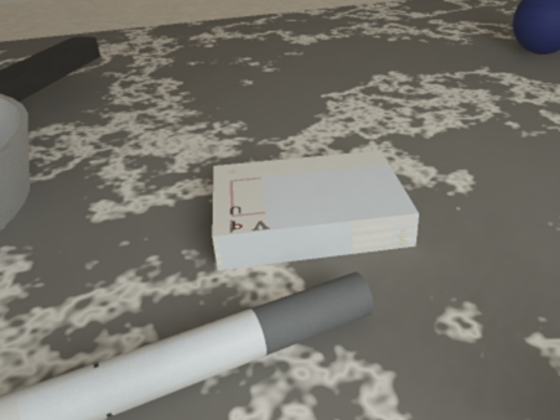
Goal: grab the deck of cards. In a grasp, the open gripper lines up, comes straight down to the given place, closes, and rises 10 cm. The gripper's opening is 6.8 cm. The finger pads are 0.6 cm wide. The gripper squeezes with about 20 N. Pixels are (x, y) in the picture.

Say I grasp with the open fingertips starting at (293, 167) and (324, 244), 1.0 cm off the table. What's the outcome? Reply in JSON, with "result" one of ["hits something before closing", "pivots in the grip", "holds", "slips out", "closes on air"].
{"result": "holds"}
